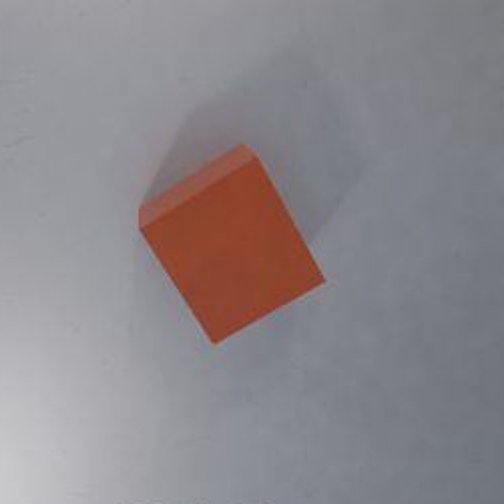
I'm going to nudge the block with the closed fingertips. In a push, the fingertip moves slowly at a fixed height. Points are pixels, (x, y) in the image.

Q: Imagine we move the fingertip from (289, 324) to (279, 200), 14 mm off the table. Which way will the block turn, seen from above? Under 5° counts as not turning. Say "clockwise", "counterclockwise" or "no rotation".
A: counterclockwise
